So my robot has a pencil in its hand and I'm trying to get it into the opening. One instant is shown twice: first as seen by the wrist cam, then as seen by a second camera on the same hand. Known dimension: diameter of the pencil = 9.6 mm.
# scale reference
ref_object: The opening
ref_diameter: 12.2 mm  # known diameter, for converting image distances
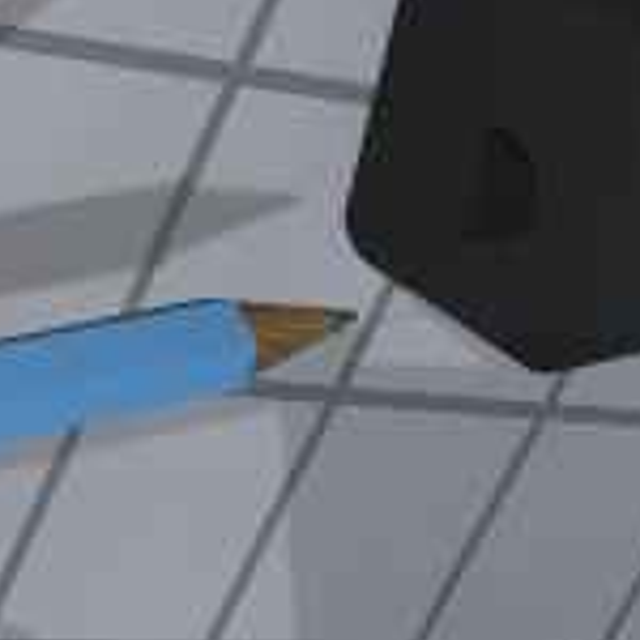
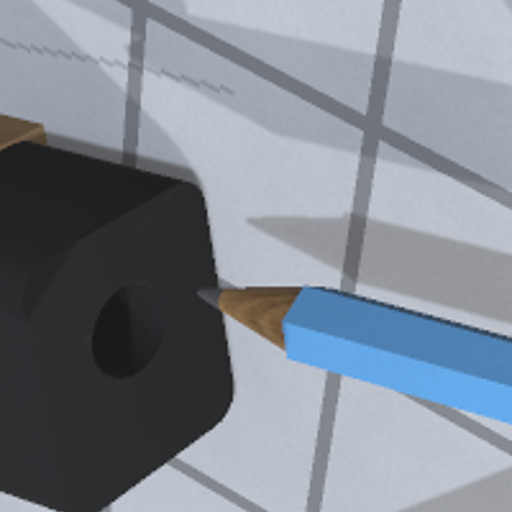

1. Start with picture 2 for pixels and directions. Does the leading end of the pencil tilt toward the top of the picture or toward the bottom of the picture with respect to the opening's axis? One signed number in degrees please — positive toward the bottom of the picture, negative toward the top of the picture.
0
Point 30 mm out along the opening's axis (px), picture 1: (229, 232)
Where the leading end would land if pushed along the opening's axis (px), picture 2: (101, 264)
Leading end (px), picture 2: (200, 292)
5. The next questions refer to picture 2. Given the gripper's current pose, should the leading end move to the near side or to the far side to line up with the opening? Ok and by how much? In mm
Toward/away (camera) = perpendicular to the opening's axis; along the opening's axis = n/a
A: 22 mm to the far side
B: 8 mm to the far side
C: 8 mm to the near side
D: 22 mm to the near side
B
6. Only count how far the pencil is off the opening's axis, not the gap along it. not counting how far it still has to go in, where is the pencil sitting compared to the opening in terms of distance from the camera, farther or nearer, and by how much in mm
nearer, 8 mm
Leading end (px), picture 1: (354, 315)
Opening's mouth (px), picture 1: (484, 183)
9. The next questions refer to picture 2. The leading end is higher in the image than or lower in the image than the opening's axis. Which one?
Higher
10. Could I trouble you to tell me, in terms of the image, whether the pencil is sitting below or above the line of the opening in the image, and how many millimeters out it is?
Above, 7 mm
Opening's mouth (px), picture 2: (130, 330)
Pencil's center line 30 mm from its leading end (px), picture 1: (91, 370)
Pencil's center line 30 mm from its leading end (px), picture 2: (416, 353)
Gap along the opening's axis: 15 mm
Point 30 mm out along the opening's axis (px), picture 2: (330, 389)
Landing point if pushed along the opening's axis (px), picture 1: (476, 289)
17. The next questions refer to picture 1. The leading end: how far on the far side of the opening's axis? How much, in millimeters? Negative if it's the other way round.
+4
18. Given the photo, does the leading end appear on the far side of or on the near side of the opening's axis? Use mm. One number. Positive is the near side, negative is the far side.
-4
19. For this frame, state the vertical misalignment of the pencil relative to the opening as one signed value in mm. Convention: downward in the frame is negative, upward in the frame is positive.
-10 mm
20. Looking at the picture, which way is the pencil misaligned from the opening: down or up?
Down
